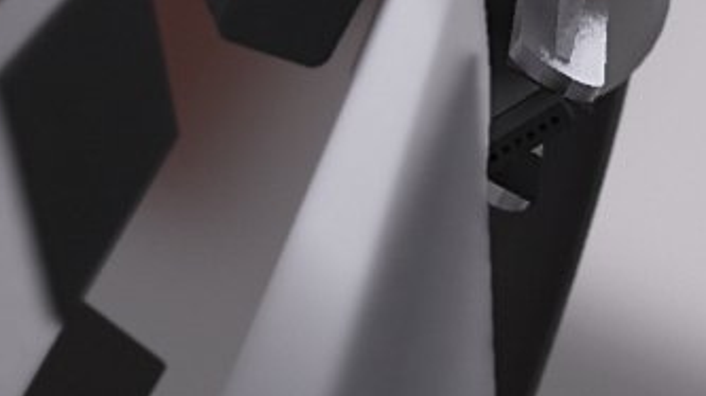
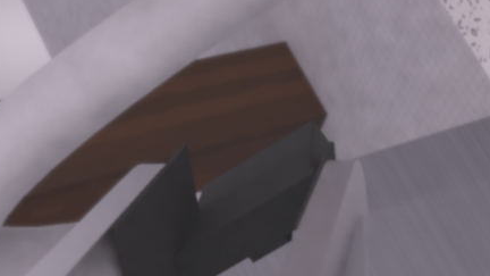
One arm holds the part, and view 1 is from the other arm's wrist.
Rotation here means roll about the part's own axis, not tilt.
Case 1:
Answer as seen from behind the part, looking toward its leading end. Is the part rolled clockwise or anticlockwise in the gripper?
anticlockwise
